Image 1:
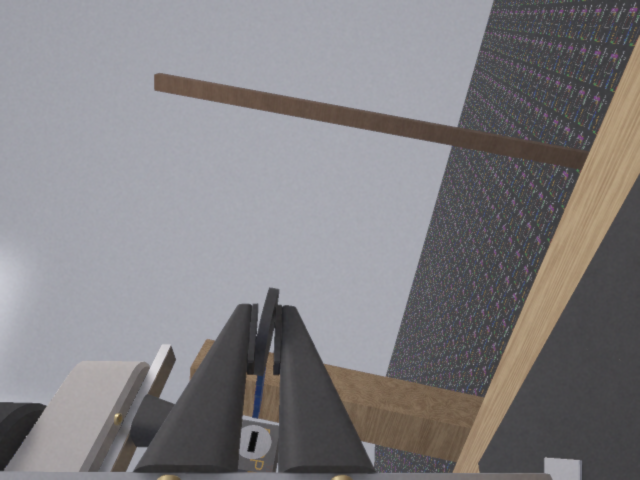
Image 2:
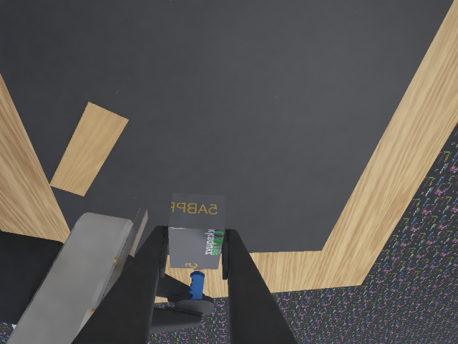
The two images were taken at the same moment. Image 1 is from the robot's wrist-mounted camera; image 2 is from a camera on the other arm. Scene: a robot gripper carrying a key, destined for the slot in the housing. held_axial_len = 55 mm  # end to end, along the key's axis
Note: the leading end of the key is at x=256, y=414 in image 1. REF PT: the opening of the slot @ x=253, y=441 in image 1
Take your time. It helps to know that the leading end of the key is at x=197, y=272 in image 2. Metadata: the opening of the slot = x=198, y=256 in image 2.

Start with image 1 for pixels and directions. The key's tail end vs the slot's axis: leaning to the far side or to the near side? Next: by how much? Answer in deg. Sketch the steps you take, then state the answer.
If it were straight, the key would be seen about 35° from end-on
It's seen about 35° from end-on
Its tail end leans 35 - 35 = 0°
Answer: 0°
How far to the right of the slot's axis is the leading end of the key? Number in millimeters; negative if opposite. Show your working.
Tip at x=256, y=414, slot at x=253, y=441
Gap along the axis ≈ 16.6 mm
Pushed straight in, it lands at x=252, y=441
Its miss has a component of 0.2 px left
Scale that way ≈ 2.62 px/mm
Offset = 0.2 / 2.62 = 0.1 mm
Answer: -0.1
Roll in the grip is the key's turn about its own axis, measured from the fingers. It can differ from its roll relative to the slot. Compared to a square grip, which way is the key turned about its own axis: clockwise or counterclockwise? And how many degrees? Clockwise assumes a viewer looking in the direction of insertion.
8° clockwise
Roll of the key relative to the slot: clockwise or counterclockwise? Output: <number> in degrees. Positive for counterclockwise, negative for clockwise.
0
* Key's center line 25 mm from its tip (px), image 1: x=261, y=369
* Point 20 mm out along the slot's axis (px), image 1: x=257, y=409
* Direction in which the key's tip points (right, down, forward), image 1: [-0.15, 0.82, 0.55]
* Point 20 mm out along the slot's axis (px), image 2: x=196, y=275
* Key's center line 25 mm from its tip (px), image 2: x=195, y=293
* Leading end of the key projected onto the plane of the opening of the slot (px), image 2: x=198, y=256
